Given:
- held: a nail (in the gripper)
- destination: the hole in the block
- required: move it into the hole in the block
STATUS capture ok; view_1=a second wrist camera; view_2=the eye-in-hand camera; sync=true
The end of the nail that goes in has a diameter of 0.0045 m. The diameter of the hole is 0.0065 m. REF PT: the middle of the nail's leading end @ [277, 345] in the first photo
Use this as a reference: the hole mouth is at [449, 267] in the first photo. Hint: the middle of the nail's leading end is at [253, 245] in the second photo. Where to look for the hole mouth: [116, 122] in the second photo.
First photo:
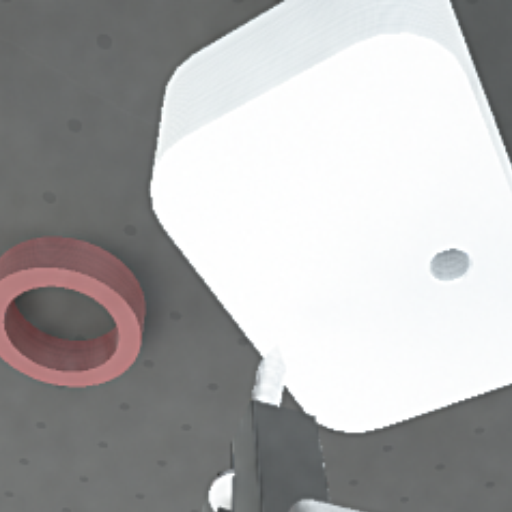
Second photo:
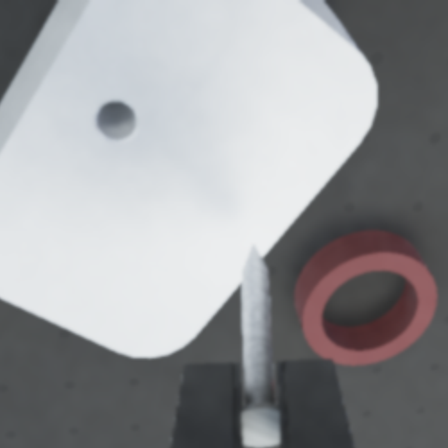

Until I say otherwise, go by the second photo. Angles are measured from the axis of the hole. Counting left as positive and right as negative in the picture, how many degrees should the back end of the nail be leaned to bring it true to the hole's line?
-9.5°
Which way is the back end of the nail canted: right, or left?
It's canted left.
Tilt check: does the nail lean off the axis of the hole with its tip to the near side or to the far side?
Near side
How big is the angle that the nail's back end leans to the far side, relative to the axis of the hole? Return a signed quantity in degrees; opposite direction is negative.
8.8
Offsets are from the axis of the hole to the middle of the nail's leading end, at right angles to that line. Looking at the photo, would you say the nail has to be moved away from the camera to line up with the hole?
No
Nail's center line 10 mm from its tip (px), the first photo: [270, 378]
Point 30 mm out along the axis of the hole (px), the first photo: [473, 403]
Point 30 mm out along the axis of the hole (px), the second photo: [128, 219]
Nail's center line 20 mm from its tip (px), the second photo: [257, 330]
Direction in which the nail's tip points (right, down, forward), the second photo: [-0.03, -0.82, 0.57]
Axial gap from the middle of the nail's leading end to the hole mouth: 0.0062 m
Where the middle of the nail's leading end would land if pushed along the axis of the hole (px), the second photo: [247, 227]
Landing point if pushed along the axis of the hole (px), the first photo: [277, 320]
